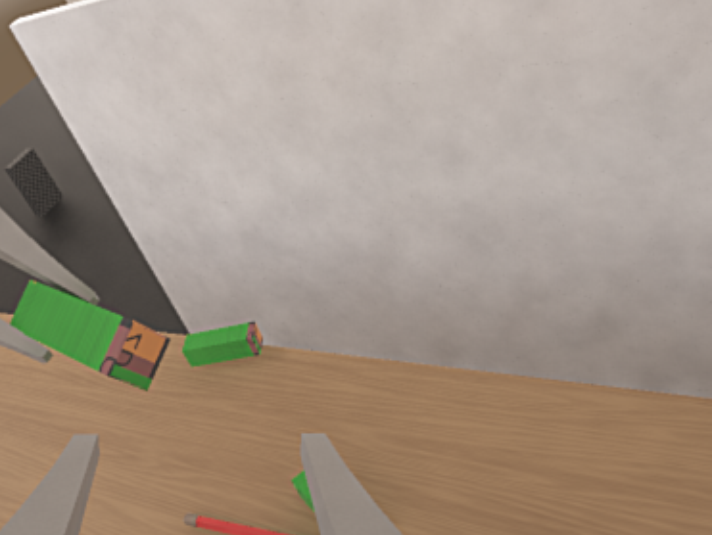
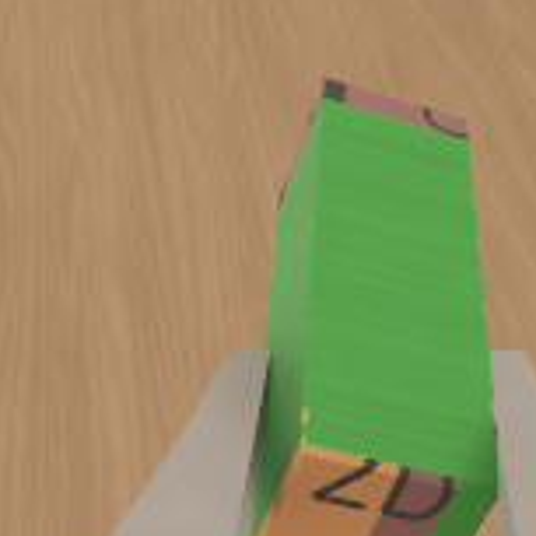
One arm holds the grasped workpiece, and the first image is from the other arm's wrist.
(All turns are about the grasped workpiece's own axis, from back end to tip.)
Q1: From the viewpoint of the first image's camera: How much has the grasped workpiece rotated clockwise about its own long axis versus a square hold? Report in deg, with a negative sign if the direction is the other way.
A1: -19

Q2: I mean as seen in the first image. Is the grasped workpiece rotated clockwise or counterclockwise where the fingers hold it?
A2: Counterclockwise

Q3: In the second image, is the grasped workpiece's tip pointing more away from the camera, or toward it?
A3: Away

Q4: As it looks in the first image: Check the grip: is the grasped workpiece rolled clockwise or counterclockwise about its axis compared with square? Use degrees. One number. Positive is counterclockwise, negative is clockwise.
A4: +19

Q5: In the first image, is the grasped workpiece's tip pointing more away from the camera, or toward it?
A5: Toward

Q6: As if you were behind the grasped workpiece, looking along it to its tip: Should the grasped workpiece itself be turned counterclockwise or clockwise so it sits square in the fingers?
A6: Counterclockwise
